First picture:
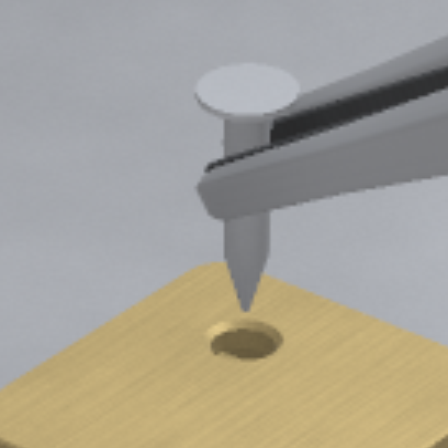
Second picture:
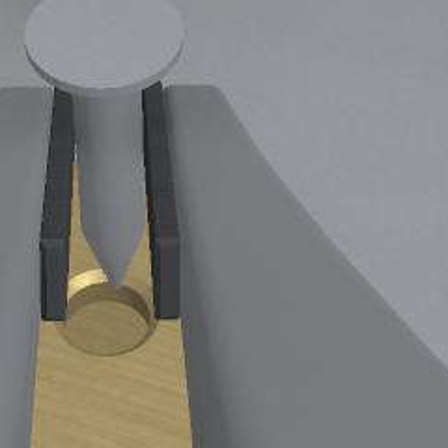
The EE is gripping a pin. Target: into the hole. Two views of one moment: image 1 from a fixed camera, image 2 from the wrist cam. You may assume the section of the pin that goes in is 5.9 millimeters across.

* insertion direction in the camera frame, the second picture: [0.00, 0.79, 0.61]
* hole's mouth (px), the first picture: [243, 339]
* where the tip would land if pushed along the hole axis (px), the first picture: [245, 336]
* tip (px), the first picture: [245, 310]
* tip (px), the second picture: [116, 286]
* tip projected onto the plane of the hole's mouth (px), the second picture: [116, 311]
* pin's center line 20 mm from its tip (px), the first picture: [247, 176]

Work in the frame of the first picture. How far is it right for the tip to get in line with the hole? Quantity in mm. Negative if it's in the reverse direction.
-0.3

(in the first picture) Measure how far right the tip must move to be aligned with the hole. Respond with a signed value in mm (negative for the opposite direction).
-0.3
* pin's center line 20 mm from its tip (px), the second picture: [109, 138]
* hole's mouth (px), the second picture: [106, 311]

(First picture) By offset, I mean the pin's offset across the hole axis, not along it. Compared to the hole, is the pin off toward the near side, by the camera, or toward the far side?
Toward the far side, 0.9 mm.

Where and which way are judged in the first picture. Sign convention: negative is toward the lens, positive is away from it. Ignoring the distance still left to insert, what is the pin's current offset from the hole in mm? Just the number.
0.9
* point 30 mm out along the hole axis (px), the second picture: [103, 85]
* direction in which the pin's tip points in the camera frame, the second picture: [0.03, 0.78, 0.62]

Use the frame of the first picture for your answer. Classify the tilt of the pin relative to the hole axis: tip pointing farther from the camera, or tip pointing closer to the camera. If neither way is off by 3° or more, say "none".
none

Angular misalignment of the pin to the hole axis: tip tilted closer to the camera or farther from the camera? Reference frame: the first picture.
farther
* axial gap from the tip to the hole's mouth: 3.8 mm
